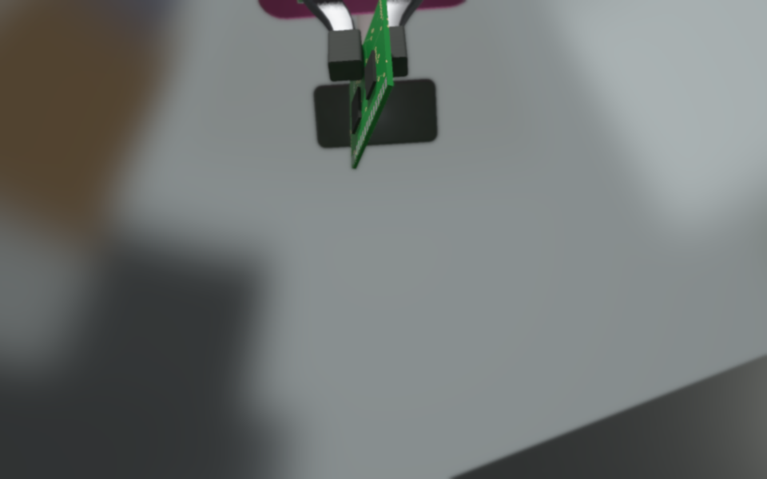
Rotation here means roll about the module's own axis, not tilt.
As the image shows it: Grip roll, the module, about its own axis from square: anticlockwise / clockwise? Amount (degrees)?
clockwise, 22°
